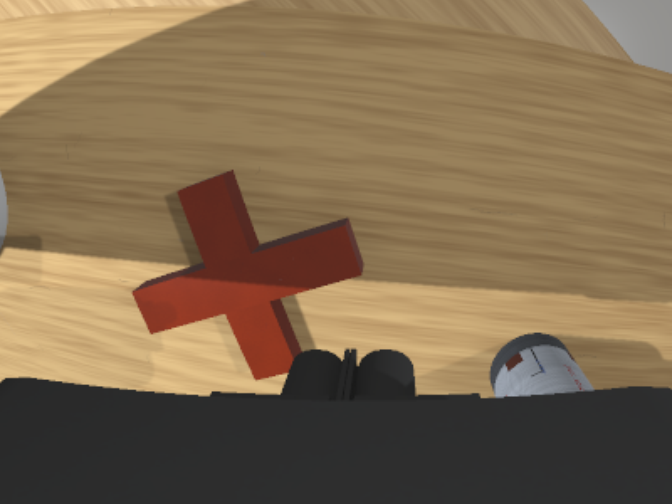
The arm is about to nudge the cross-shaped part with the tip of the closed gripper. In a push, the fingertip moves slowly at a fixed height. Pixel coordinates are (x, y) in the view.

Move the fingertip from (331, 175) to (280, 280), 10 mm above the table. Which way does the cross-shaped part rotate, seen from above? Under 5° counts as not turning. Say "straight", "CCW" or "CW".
CW
